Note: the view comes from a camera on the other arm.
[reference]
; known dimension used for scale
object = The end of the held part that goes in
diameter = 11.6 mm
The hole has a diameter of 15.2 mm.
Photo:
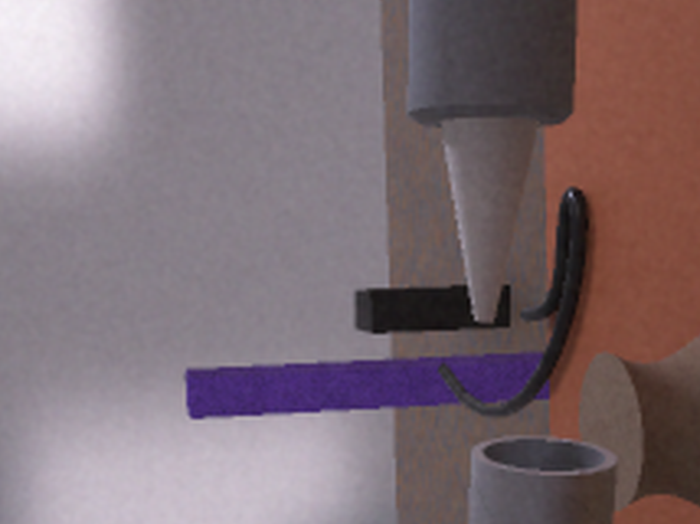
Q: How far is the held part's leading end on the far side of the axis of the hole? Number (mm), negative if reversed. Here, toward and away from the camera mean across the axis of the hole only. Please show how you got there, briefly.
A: Leading end at (484, 321), hole at (543, 454)
Gap along the axis ≈ 17.0 mm
Pushed straight in, it lands at (479, 458)
Its miss has a component of 7.1 px nearer to the camera
Scale that way ≈ 2.12 px/mm
Offset = 7.1 / 2.12 = 3.3 mm
So: -3.3
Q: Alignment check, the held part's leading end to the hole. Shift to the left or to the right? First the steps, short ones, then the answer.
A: Leading end at (484, 321), hole at (543, 454)
Gap along the axis ≈ 17.0 mm
Pushed straight in, it lands at (479, 458)
Its miss has a component of 64.0 px to the left
Scale that way ≈ 8.16 px/mm
Offset = 64.0 / 8.16 = 7.8 mm
So: right
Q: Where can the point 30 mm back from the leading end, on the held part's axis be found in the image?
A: (491, 65)
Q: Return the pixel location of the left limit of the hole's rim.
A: (482, 451)
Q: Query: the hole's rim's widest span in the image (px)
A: 123 px
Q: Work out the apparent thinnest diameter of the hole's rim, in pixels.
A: 32 px
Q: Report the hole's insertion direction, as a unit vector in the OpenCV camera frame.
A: [-0.01, 0.98, 0.18]
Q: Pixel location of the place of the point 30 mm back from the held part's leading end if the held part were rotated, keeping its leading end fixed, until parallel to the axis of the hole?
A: (493, 63)
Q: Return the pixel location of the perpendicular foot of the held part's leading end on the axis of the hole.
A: (549, 319)
